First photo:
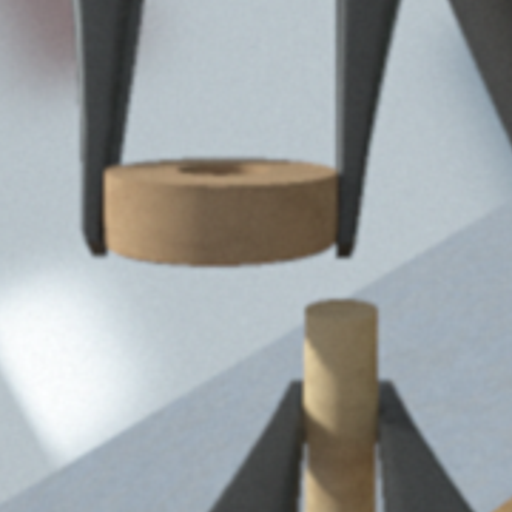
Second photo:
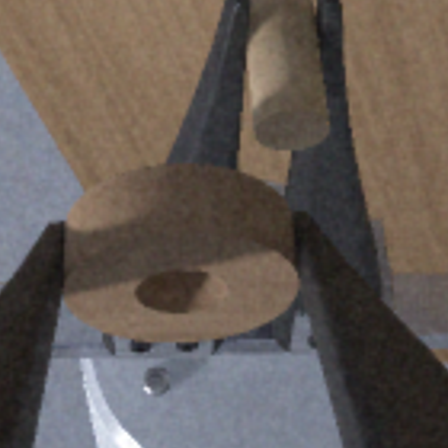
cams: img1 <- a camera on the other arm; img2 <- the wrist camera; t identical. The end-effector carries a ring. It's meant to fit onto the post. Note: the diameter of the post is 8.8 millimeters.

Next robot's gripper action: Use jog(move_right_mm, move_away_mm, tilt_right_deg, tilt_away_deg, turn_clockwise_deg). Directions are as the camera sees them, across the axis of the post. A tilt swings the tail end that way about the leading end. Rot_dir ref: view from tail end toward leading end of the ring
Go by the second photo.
jog(13.5, -3.4, -1, 2, 0)
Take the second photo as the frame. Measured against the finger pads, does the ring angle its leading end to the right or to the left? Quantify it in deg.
0 deg
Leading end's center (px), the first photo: (223, 242)
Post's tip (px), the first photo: (341, 309)
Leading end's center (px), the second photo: (178, 224)
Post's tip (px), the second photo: (291, 131)
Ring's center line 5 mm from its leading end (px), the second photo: (180, 265)
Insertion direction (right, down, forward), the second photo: [-0.03, -0.75, 0.66]
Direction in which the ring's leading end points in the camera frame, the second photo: [-0.04, -0.73, 0.69]
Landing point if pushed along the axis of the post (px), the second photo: (177, 153)
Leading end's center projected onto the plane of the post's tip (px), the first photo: (224, 321)
